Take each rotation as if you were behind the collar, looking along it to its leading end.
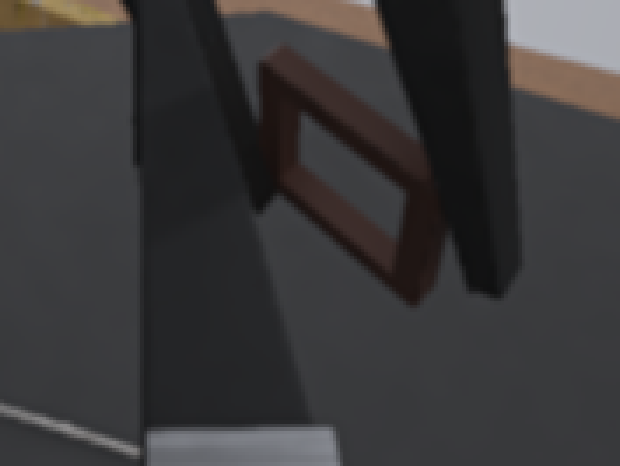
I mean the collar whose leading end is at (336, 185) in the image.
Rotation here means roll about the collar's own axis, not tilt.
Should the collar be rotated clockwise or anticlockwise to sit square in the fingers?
clockwise
